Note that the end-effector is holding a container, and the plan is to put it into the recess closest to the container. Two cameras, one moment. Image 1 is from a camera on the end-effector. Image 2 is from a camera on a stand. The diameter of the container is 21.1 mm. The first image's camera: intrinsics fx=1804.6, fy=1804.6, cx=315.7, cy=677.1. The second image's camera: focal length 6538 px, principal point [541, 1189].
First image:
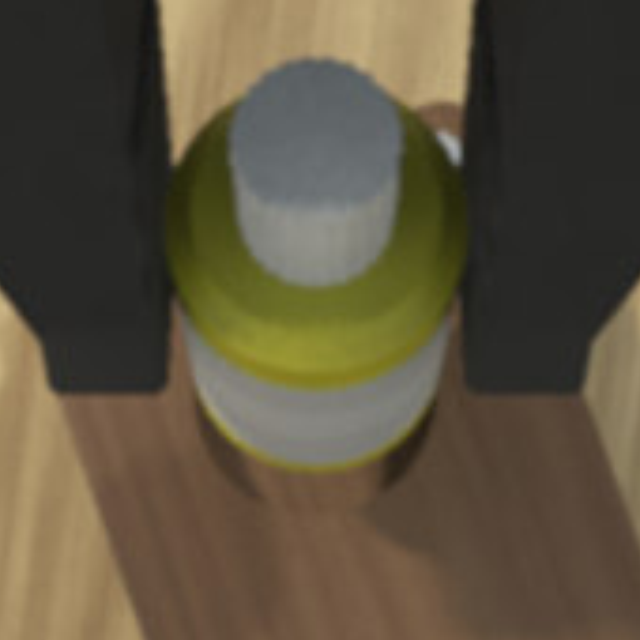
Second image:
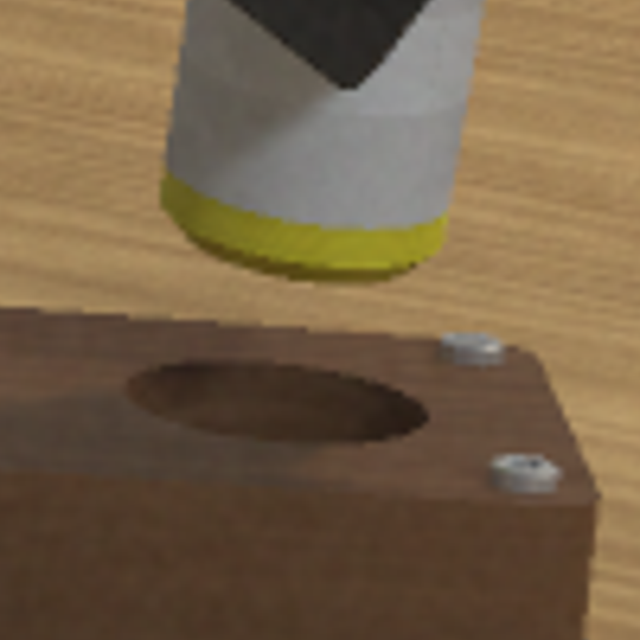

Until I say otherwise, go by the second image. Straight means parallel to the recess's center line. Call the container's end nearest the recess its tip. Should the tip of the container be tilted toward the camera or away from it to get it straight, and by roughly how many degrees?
Toward the camera, 5°
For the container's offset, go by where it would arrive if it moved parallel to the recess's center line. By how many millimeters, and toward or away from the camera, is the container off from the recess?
1.1 mm toward the camera.
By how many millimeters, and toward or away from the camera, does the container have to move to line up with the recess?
1.1 mm away from the camera.
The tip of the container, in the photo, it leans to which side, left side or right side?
left
